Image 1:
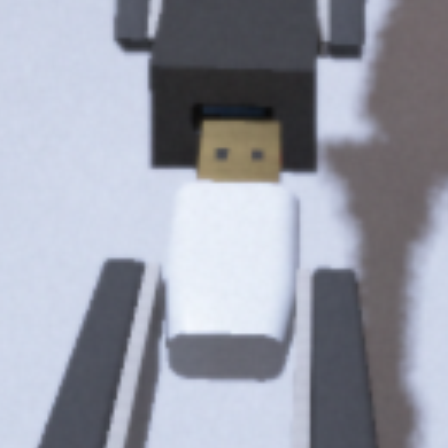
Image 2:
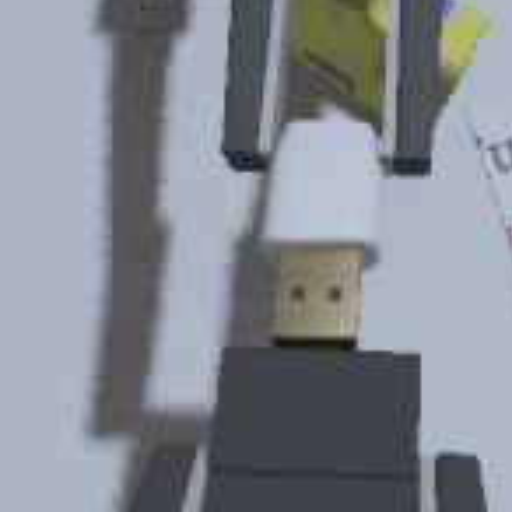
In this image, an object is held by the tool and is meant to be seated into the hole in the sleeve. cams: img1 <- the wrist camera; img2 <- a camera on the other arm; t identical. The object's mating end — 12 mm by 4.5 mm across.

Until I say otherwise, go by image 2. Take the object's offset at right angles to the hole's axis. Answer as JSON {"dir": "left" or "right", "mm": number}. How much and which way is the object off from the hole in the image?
{"dir": "left", "mm": 1.6}

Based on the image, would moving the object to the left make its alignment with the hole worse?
Yes

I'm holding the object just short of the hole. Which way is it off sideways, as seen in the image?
Left.

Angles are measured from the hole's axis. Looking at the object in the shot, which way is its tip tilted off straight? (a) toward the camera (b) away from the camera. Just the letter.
a
